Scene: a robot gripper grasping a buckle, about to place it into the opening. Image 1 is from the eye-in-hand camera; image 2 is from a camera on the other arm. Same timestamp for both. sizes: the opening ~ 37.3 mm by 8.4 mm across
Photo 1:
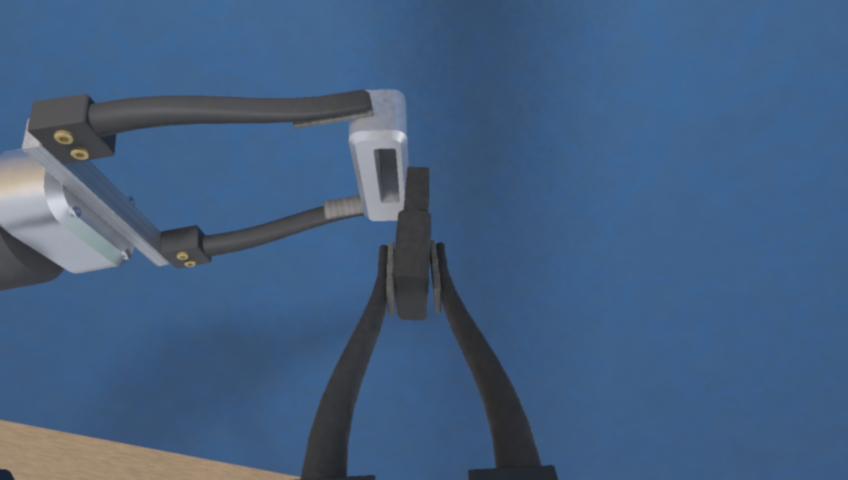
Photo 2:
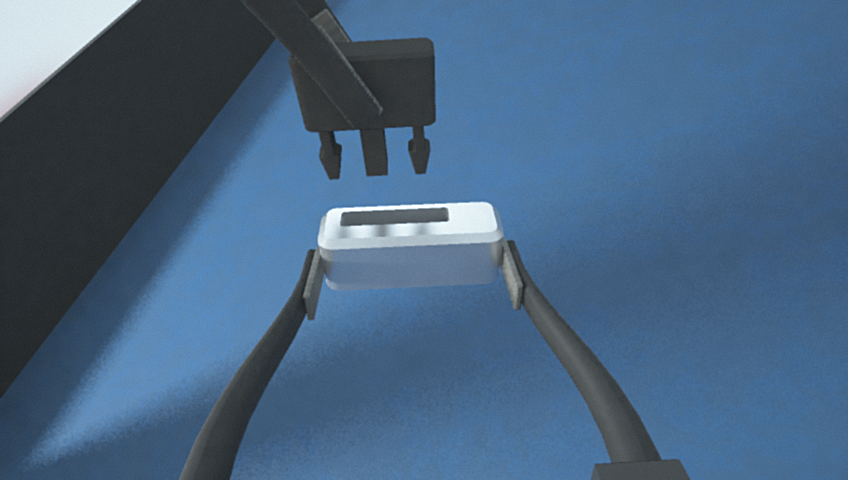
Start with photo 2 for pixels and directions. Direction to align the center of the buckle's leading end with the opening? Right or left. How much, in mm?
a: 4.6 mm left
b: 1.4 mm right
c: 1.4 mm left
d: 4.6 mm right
d
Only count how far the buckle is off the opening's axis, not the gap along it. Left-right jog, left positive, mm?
-4.6 mm
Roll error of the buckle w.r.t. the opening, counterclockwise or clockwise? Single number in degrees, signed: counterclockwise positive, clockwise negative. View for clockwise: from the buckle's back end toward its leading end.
0.0
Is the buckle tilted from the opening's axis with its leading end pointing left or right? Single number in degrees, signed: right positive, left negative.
1.7
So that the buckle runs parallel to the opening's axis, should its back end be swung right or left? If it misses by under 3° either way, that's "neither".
neither
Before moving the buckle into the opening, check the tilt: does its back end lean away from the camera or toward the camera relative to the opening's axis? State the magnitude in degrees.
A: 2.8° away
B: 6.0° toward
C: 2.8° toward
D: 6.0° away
B
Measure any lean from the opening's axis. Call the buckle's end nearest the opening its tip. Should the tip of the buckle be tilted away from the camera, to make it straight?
No
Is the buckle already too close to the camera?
No
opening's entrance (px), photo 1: (387, 177)
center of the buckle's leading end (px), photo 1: (418, 193)
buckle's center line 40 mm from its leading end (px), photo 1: (411, 291)
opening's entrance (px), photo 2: (394, 216)
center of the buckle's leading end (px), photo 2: (377, 169)
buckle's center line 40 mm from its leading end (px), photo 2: (362, 59)
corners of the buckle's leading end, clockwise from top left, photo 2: (330, 165), (424, 159), (426, 173), (328, 179)
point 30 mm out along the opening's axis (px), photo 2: (389, 138)
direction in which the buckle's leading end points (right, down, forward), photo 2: [0.04, 0.68, 0.73]
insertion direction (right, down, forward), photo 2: [0.02, 0.76, 0.65]
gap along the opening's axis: 11.6 mm
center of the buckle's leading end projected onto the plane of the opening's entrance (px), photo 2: (380, 196)
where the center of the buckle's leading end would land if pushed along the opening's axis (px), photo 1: (417, 168)
